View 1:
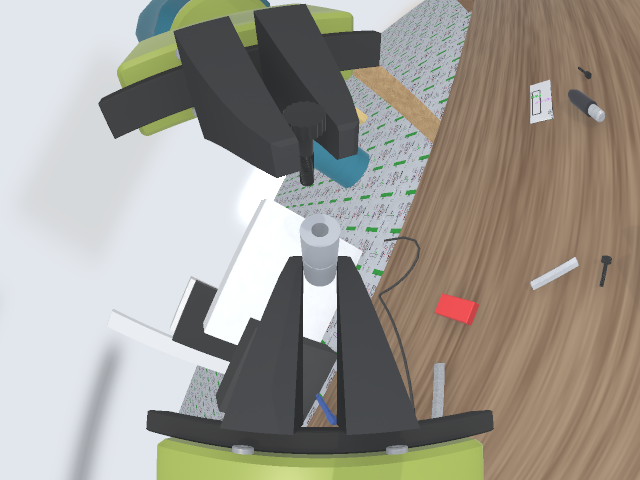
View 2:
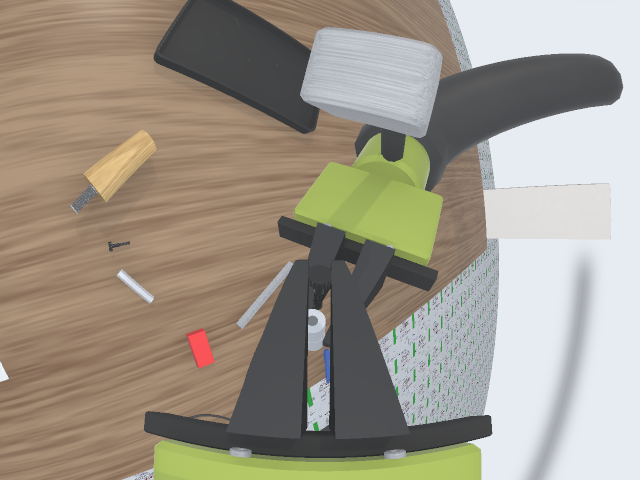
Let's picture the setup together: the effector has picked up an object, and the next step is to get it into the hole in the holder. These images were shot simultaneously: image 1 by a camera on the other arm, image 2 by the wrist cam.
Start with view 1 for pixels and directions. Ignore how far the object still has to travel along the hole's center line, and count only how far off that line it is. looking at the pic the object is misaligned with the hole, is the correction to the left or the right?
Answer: to the right
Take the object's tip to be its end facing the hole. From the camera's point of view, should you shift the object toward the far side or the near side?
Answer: The near side
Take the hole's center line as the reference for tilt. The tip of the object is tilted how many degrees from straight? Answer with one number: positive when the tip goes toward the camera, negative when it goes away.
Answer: -6°
